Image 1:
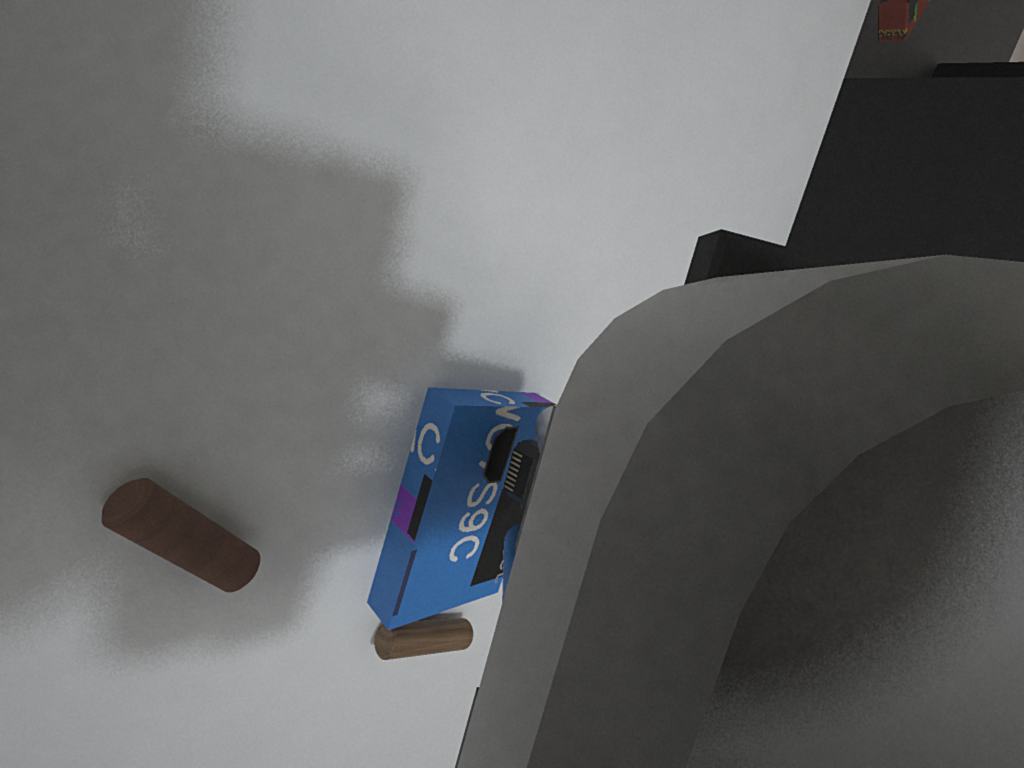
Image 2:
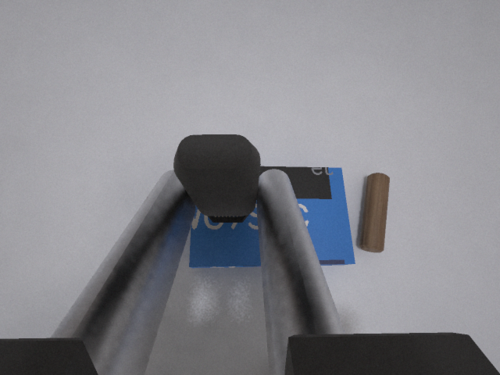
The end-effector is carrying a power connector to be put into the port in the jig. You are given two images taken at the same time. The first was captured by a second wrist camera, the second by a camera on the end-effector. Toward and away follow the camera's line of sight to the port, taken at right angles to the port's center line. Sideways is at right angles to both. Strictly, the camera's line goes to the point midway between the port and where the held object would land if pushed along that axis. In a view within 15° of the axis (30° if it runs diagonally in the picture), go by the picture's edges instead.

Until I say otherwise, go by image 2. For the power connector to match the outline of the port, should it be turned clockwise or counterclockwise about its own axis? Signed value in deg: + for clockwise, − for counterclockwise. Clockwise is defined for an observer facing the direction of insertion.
-1
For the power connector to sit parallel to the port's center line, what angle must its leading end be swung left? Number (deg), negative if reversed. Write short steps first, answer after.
Leading end at [228, 208]
50 mm back along its center line: [214, 152]
If it were straight, that would be at [233, 155]
The difference has a component of 18.7 px left
At about 4.2 px/mm, that's 18.7 / 4.2 = 4.5 mm
Its rear end leans asin(4.5 / 50) = 5° that way, so its leading end points right
Answer: +5
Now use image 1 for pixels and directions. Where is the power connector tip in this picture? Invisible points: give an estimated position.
[516, 467]
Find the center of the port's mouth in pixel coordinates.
[499, 455]
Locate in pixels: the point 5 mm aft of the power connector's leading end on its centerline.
[528, 474]
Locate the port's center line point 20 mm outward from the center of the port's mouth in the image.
[546, 488]
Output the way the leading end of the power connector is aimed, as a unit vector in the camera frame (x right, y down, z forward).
[-0.70, -0.29, 0.65]
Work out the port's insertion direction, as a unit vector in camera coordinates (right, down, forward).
[-0.66, -0.37, 0.65]
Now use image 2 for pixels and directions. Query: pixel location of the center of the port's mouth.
[227, 212]
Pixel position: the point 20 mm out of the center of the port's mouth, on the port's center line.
[229, 199]
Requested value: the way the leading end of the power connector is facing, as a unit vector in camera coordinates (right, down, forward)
[-0.01, 0.32, 0.95]
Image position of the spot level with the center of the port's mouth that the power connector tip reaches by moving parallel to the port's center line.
[227, 212]
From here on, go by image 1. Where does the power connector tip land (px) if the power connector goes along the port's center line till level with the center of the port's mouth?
[499, 455]
